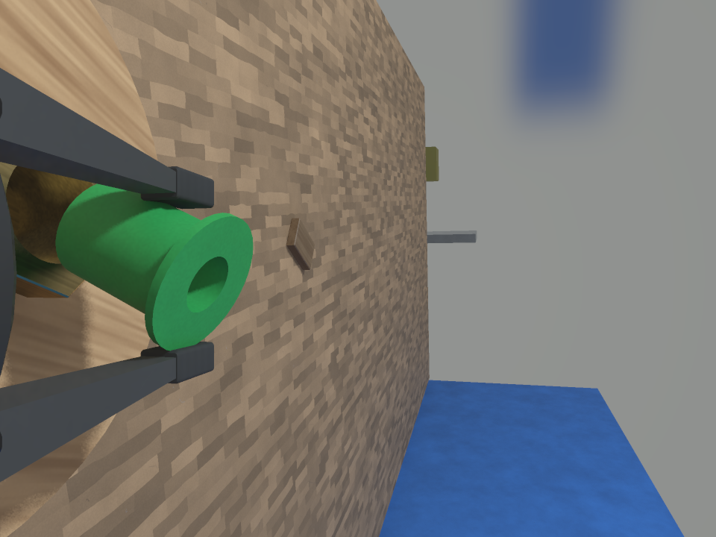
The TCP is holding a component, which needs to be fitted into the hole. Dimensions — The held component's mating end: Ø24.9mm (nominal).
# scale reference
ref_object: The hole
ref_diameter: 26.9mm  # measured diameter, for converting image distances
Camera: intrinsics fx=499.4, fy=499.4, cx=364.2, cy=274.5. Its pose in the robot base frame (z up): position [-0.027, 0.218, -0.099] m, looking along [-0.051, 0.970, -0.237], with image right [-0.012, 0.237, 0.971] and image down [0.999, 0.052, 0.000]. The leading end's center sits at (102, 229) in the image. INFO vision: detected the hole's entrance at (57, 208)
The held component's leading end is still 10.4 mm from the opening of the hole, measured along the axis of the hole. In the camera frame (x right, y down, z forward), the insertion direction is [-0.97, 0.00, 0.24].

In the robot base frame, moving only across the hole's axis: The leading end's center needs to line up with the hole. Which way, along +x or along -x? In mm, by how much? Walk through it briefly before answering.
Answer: Move toward the bottom of the picture ≈ -5.4 mm, along [0.98, 0.19, 0.00]
Move to the far side ≈ -2.2 mm, along [-0.19, 0.98, 0.00]
x: -5.4 × 0.98 + -2.2 × -0.19 = -4.9 mm
=> -x, 4.9 mm
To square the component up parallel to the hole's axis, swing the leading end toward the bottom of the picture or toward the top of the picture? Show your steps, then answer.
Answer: Leading end at (102, 229)
30 mm back along its center line: (201, 281)
If it were straight, that would be at (214, 226)
The difference has a component of 54.2 px toward the bottom of the picture
At about 4.38 px/mm, that's 54.2 / 4.38 = 12.4 mm
Its tail end leans asin(12.4 / 30) = 24° that way, so its leading end points toward the top of the picture
=> Down
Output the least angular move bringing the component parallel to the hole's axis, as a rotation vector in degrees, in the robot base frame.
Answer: [0, -25, 0]
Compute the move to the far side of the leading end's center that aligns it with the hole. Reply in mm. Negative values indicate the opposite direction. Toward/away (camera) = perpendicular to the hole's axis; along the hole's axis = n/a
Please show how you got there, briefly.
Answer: Leading end at (102, 229), hole at (57, 208)
Gap along the axis ≈ 10.4 mm
Pushed straight in, it lands at (67, 229)
Its miss has a component of 7.3 px to the far side
Scale that way ≈ 3.35 px/mm
Offset = 7.3 / 3.35 = 2.2 mm
=> -2.2
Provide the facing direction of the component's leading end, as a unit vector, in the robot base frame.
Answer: [-0.42, 0.00, -0.91]
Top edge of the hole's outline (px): (51, 151)
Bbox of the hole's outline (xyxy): [5, 151, 99, 263]
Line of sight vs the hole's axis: 45 degrees
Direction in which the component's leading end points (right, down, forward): [-0.88, -0.42, 0.23]
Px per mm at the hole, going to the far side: 3.4
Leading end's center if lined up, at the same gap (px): (93, 206)
